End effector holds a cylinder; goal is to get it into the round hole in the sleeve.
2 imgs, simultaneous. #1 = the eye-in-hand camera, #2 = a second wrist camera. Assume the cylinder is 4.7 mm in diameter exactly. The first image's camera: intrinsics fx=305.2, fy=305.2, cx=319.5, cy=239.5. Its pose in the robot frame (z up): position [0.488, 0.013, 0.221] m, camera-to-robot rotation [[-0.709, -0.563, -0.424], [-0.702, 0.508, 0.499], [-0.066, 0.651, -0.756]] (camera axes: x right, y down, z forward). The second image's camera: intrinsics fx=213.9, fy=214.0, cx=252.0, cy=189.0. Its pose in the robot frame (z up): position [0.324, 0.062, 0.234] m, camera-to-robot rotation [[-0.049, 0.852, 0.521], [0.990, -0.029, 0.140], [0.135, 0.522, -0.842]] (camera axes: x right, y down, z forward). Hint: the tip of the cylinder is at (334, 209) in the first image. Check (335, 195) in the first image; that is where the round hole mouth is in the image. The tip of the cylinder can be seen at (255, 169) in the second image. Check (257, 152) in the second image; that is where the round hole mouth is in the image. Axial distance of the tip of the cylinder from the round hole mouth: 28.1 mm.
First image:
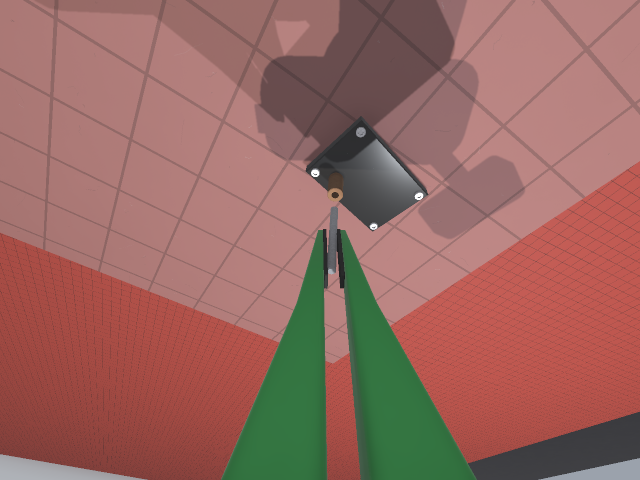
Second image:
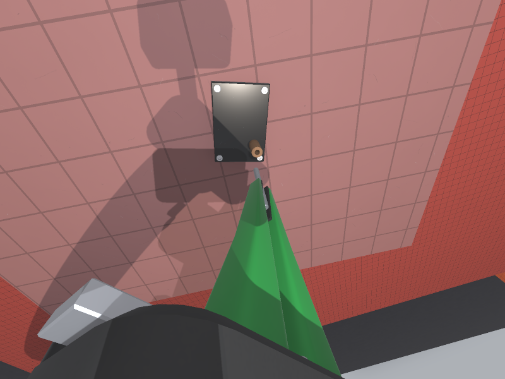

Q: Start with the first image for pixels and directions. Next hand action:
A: Tilt the cylinder's tail end 2 degrees away from the viewer, pivoting on its tip. Shift the cylinder 7.5 mm away from the viewer. Then guide it straight in.
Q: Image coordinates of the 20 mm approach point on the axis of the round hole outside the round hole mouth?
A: (334, 211)
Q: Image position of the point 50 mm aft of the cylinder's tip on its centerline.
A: (331, 262)
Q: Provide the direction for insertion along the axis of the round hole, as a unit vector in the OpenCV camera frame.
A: [0.07, -0.65, 0.76]
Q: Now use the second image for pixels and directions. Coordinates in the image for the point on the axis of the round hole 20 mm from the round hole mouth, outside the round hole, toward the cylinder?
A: (260, 160)
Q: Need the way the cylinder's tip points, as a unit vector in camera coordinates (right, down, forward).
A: [-0.11, -0.54, 0.83]
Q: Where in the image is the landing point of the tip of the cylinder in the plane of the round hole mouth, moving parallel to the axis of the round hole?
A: (251, 157)
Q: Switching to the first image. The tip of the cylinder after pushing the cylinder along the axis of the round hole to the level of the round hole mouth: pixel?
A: (335, 186)
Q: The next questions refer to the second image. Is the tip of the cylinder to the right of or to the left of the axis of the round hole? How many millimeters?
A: Left, 6.9 mm
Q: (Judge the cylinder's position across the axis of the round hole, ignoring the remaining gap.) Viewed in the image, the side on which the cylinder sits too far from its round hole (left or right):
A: Left
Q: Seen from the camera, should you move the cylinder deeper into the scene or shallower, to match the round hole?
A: Shallower
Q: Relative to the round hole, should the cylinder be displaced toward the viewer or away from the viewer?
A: Toward the viewer
